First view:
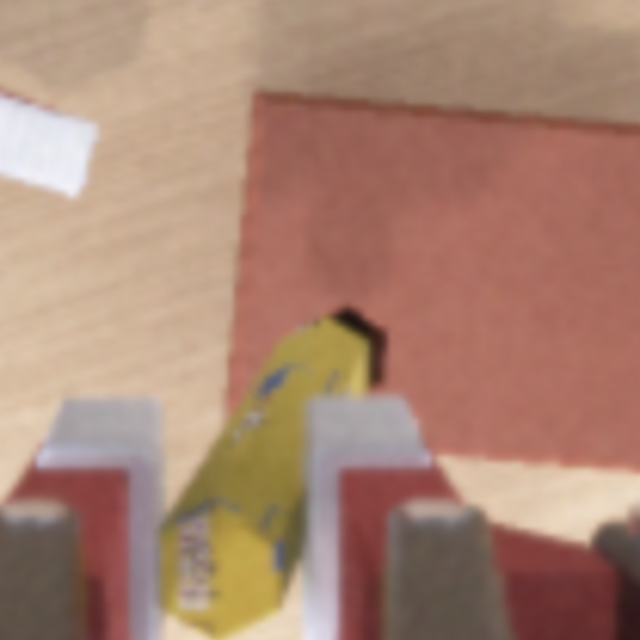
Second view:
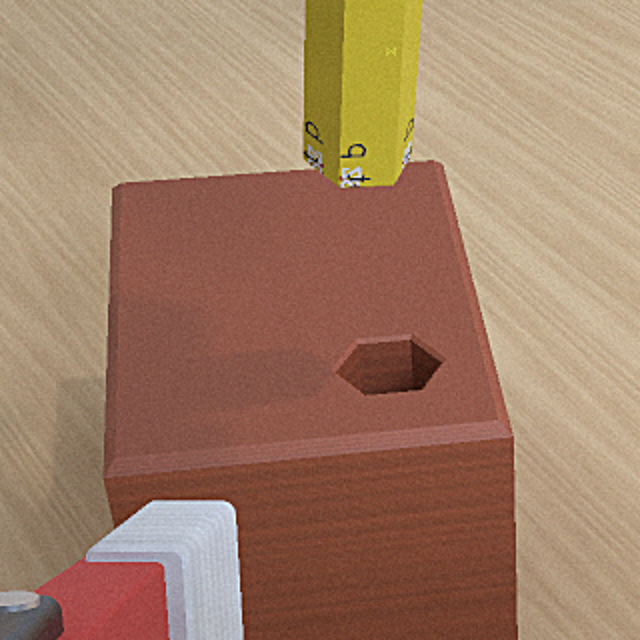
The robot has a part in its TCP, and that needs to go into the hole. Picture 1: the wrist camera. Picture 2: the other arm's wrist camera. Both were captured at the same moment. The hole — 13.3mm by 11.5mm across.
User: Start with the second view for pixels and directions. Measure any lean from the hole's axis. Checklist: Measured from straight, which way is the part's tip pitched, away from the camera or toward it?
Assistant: The tip is pitched 8.1° away from the camera.

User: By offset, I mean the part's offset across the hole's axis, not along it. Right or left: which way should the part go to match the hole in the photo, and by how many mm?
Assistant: Right, 1.7 mm

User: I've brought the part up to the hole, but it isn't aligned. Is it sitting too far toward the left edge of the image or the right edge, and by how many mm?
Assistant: The left edge, 1.7 mm

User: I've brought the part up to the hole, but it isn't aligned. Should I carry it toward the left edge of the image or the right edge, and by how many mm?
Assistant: The right edge, 1.7 mm

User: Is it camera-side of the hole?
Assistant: Yes.

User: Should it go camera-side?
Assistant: No.

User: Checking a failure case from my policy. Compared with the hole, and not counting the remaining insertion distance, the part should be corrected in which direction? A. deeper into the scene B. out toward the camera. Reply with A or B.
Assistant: A

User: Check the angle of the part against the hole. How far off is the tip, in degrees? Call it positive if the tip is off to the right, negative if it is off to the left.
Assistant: -6.0°

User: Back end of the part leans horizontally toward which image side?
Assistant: Right

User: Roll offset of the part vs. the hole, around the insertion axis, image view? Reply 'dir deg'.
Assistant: ccw 5.0

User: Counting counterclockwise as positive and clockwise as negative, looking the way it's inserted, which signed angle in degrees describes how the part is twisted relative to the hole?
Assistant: 5.0°
